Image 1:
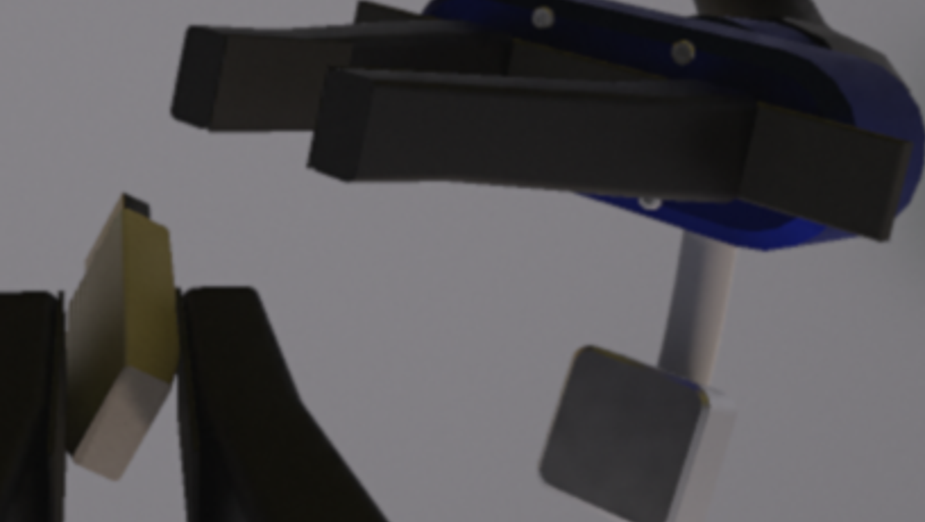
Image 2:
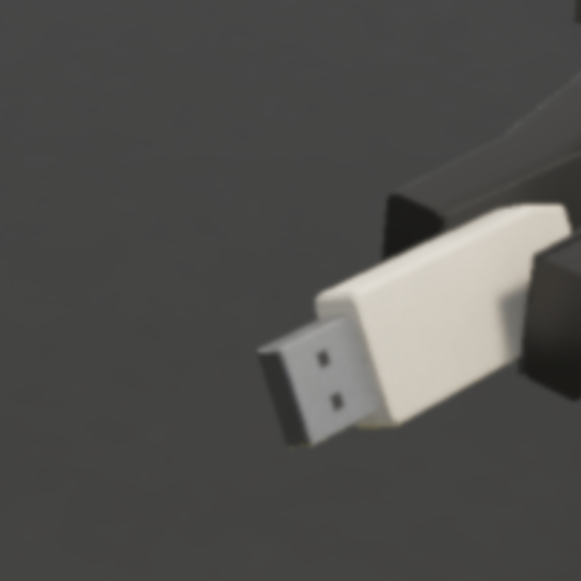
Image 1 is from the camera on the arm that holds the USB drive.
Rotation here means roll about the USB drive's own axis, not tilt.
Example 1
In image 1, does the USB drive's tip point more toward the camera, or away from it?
away
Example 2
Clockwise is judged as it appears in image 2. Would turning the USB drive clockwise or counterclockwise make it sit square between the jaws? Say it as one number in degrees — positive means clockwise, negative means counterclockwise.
28
